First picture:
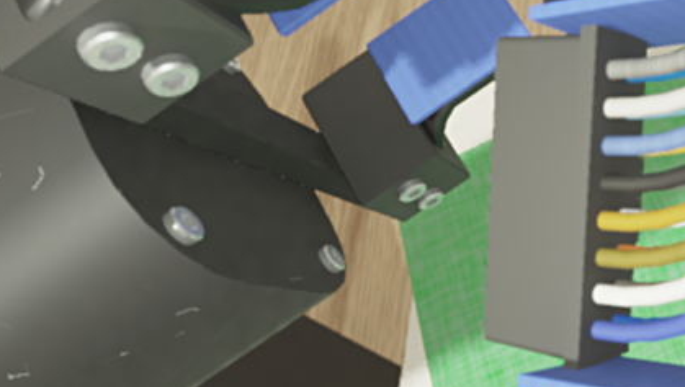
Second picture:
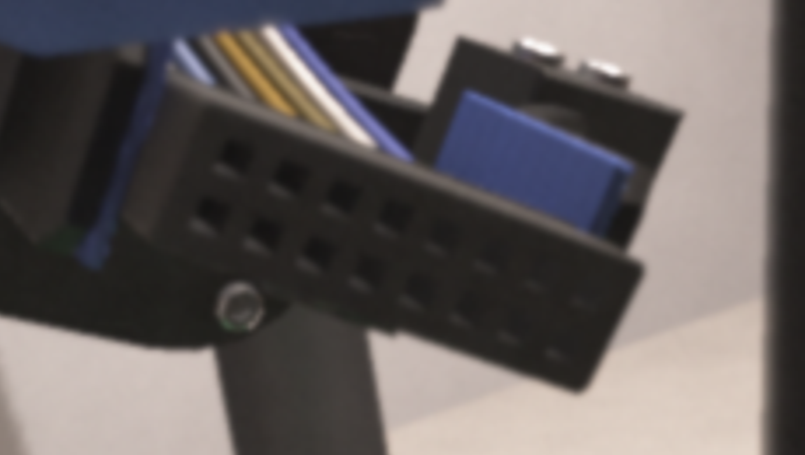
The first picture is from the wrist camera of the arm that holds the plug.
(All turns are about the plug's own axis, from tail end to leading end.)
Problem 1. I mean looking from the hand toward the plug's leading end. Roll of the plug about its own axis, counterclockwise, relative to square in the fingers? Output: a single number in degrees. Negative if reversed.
5
